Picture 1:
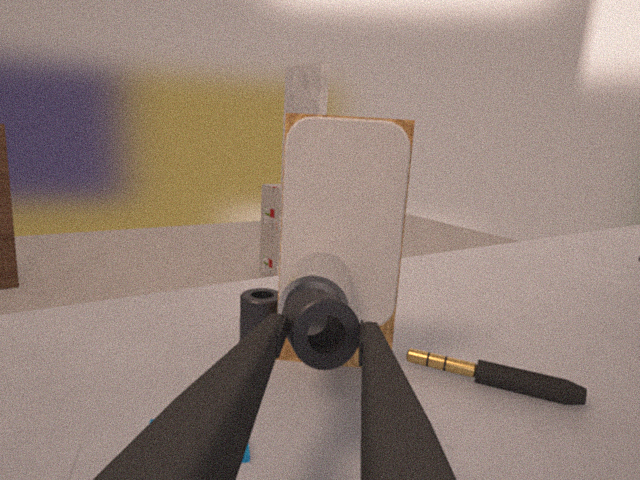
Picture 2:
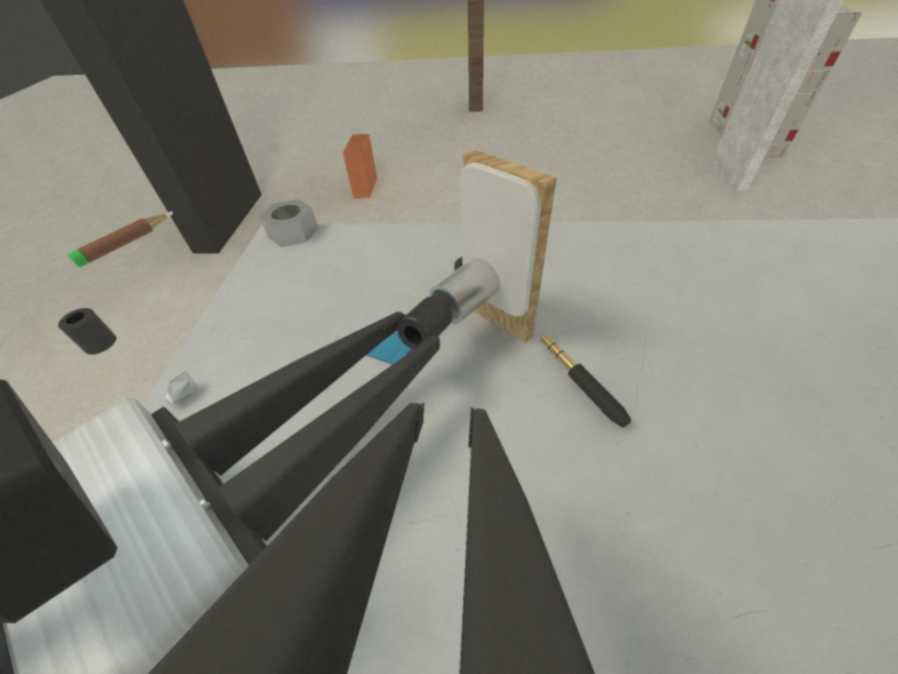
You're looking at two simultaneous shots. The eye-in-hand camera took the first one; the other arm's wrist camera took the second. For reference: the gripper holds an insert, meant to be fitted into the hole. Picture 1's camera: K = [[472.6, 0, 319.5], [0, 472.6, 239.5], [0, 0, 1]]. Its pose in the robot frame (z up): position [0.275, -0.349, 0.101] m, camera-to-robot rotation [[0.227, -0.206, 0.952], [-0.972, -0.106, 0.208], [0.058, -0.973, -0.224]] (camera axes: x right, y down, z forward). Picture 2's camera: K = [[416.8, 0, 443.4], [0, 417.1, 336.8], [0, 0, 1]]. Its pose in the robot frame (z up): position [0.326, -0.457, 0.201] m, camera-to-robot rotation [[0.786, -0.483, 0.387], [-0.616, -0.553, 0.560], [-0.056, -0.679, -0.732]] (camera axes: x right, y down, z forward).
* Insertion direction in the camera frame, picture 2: [0.69, -0.56, 0.46]
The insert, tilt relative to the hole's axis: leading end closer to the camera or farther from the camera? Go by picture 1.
Farther
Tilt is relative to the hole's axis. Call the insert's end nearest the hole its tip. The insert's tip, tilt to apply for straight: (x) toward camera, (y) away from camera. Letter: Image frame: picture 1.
x
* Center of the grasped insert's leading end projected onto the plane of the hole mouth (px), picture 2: [445, 305]
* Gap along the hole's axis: 8 mm
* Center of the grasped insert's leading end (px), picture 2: [436, 312]
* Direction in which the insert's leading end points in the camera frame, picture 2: [0.47, -0.51, 0.72]
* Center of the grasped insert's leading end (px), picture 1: [311, 318]
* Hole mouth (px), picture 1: [313, 310]
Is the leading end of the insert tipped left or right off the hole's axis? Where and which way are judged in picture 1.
Left
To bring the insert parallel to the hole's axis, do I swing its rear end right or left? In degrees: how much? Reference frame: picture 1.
Left, 12.7°
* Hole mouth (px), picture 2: [445, 305]
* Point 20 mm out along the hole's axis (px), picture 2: [420, 324]
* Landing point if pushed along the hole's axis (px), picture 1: [313, 310]
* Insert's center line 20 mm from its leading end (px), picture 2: [417, 330]
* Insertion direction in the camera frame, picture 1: [0.09, -0.22, 0.97]
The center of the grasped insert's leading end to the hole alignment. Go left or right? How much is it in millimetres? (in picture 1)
0 mm
